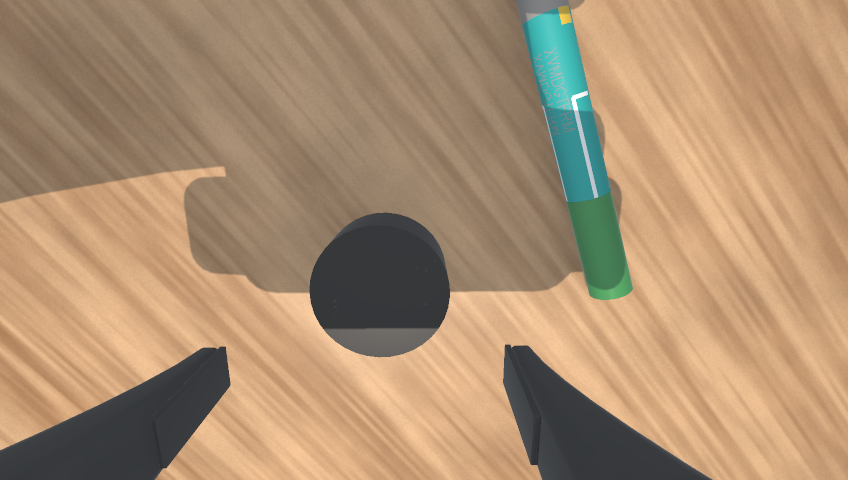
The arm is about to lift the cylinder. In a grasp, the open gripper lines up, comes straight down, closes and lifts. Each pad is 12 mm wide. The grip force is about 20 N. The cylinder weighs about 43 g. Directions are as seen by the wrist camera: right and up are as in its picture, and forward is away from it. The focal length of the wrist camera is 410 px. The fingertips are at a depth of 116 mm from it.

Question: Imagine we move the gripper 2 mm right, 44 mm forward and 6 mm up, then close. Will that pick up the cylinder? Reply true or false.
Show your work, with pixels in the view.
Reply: Open fingertips: [287, 314] and [486, 313]
Their height above the table: 12 mm
Way in: clear.
The fingers overlap it by 13 mm from their tips.
Width at the pads: 46 mm
Once gripped, the pads press on it about 20° from head-on.
Weight: about 43 g
Center of mass: [383, 282], 13 mm horizontally from the middle of where it's gripped
The pads can hold that.
Answer: true
